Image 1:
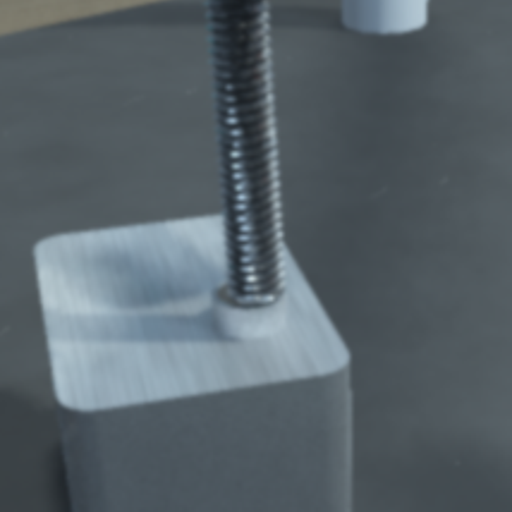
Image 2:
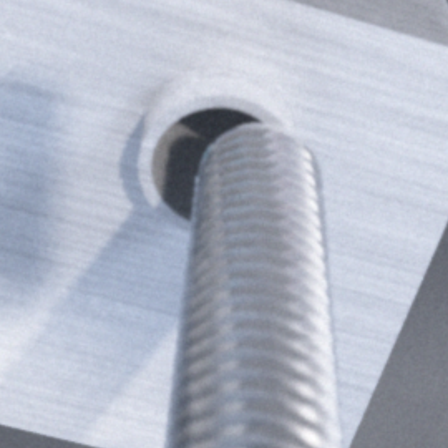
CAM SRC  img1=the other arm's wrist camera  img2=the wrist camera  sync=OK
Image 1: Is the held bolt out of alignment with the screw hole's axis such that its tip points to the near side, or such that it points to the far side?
near side
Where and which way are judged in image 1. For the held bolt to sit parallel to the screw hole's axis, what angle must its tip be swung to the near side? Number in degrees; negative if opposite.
-2
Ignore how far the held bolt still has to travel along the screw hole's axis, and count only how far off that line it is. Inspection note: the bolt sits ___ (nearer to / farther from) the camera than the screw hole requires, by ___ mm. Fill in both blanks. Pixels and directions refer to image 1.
Nearer to, 3.4 mm
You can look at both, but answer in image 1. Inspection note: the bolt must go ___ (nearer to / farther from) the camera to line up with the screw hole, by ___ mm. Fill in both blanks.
Farther from, 3.4 mm
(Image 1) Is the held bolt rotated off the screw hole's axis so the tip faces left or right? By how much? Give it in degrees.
right, 1°
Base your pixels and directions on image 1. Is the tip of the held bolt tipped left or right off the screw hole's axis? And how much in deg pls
right, 1°
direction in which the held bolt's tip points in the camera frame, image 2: [0.02, -0.38, 0.93]
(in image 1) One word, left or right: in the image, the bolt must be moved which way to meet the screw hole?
left
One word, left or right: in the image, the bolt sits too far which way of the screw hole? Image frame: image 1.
right
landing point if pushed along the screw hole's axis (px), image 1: (257, 299)
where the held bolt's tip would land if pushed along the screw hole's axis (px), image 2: (258, 168)
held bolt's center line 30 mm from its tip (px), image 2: (255, 375)
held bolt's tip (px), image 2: (259, 176)
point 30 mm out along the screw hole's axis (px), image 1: (240, 154)
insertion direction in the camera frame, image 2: [-0.02, -0.38, 0.93]
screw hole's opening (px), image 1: (248, 292)
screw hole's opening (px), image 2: (218, 168)
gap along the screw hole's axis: 1.5 mm
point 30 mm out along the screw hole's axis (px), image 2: (217, 362)
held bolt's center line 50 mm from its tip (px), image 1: (239, 47)
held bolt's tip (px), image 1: (256, 292)
